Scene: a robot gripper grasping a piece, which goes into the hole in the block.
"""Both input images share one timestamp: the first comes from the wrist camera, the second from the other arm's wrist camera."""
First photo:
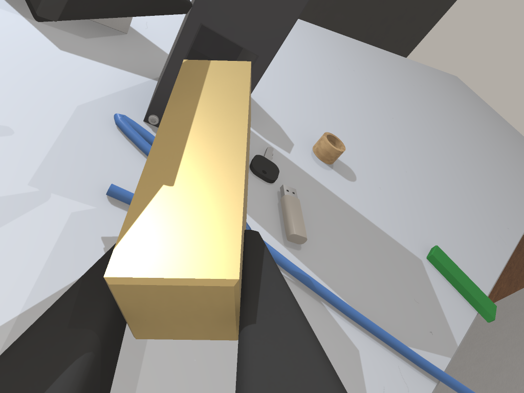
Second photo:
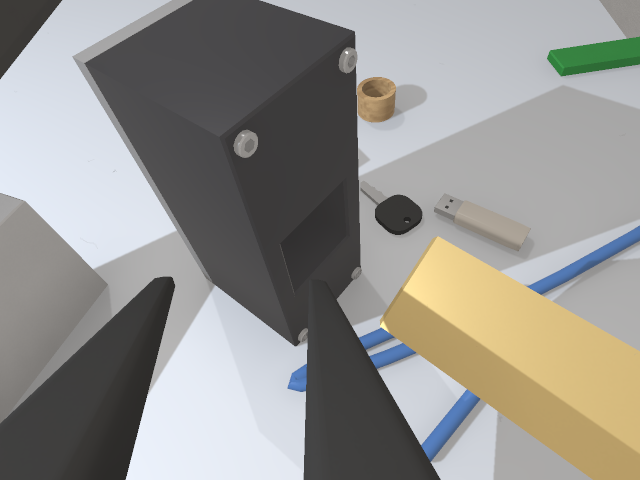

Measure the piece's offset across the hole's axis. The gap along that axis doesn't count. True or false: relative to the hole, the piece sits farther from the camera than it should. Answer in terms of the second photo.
False
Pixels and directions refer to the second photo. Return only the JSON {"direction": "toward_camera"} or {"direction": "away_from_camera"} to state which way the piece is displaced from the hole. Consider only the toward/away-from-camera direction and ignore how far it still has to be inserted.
{"direction": "toward_camera"}
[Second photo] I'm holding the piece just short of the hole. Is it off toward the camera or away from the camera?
It's off toward the camera.
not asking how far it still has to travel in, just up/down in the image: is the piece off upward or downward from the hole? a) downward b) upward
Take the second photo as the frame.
b
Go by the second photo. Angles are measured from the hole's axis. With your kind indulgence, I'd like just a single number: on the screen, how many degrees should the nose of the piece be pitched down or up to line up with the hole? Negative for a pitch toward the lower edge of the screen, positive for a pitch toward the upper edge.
-2°
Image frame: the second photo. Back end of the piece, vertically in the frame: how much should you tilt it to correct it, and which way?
2°, up
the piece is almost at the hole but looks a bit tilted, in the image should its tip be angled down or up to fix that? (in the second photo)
its tip should be angled down.
